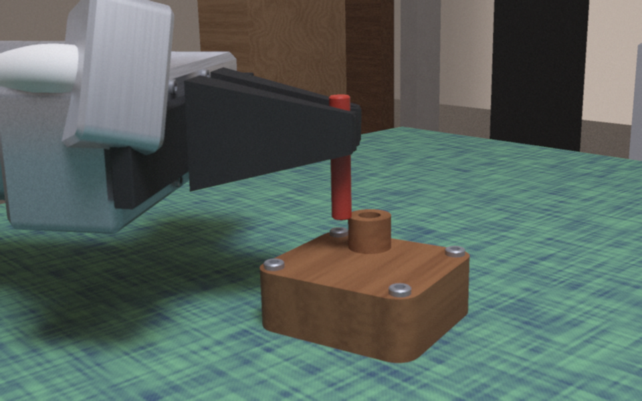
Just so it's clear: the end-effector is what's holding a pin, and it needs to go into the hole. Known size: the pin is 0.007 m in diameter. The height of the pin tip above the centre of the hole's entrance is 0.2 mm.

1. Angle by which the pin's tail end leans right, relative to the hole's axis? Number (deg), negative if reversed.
-0.1

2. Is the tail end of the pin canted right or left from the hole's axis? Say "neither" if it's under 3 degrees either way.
neither

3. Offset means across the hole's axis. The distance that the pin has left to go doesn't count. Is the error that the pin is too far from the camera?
No

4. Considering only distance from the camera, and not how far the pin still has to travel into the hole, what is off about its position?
It is too close to the camera

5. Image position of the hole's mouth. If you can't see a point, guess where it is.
(369, 215)

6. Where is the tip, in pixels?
(341, 217)

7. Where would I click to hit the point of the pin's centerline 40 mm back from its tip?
(339, 102)

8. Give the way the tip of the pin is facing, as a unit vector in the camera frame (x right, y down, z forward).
[0.03, 0.97, 0.26]

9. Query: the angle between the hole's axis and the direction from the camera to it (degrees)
73.9 degrees

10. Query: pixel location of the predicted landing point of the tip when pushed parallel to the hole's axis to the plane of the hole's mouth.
(341, 218)

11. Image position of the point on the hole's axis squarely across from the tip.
(369, 214)
